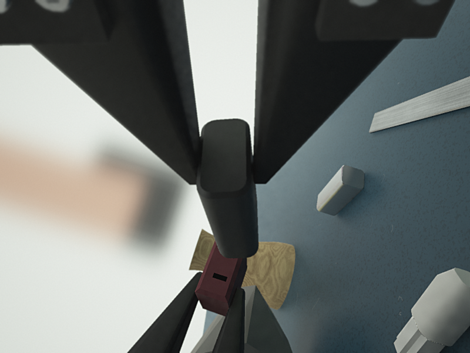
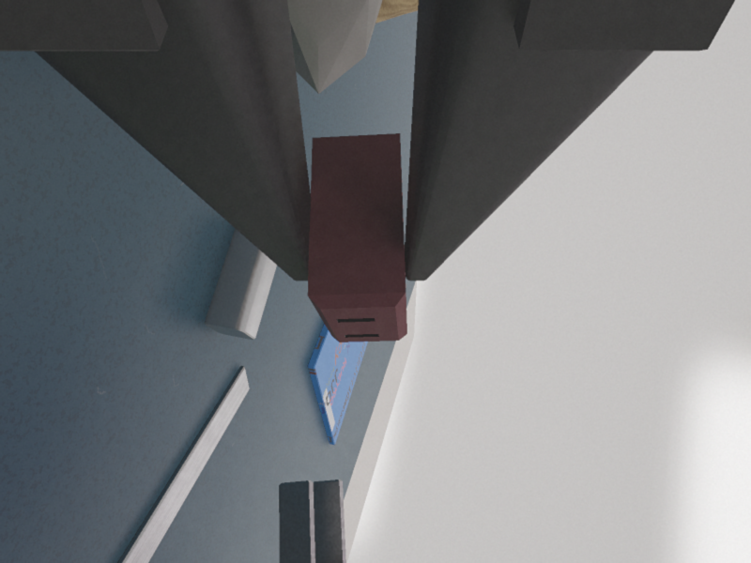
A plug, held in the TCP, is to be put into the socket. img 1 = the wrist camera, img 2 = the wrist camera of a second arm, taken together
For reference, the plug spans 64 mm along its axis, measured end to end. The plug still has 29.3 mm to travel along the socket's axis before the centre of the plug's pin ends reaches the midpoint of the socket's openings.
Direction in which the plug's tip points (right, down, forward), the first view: [0.10, 0.57, 0.81]
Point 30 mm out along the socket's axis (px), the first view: (219, 241)
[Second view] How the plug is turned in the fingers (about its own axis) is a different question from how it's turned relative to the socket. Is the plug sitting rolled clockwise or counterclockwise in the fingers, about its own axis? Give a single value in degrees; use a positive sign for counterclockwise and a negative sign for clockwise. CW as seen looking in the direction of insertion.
-0.7
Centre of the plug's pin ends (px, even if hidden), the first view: (242, 241)
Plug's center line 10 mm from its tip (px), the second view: (313, 537)
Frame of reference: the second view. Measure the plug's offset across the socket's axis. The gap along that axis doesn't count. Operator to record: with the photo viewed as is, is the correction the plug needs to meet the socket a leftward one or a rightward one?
Rightward
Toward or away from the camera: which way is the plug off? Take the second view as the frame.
Away from the camera
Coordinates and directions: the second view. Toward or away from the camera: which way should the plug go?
Toward the camera
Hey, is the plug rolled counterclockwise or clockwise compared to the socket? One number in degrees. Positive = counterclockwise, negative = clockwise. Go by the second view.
18.1
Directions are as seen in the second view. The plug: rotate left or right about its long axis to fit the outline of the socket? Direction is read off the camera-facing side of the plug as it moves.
Right
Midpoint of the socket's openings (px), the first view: (224, 265)
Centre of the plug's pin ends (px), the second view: (312, 481)
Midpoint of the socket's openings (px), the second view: (359, 328)
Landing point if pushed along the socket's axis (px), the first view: (243, 264)
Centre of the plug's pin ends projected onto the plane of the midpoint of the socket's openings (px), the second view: (315, 333)
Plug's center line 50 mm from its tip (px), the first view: (229, 178)
